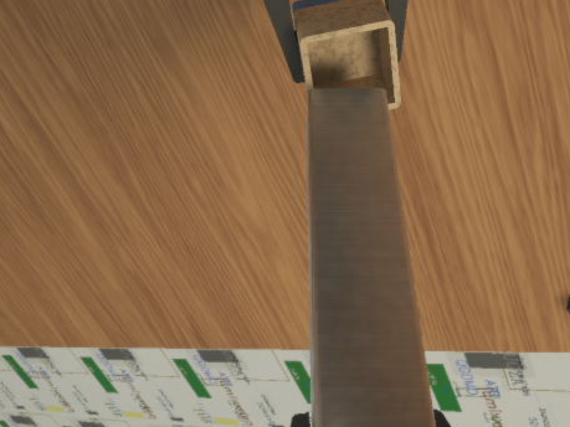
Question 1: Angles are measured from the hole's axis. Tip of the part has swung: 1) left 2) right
2

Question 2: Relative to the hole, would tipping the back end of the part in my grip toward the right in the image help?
Yes

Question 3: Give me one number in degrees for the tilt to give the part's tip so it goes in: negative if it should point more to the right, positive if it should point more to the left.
+7°

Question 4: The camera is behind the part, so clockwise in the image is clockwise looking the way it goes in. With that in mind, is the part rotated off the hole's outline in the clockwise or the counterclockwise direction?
It's rotated off in the clockwise direction.

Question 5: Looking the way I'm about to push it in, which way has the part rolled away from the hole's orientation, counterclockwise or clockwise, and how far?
Clockwise, 10°.

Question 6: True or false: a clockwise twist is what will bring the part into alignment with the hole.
False

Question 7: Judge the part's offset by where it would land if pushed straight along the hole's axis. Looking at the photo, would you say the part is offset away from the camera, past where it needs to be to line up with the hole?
Yes

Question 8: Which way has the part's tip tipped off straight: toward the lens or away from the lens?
Toward the lens, by 6°.

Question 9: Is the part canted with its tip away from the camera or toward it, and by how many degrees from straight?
Tip toward the camera, 6°

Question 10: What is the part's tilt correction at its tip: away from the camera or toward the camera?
The tip needs 6° away from the camera.

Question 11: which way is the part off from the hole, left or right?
left

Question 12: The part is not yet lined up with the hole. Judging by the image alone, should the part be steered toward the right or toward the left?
Toward the right

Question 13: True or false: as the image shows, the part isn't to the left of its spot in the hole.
False
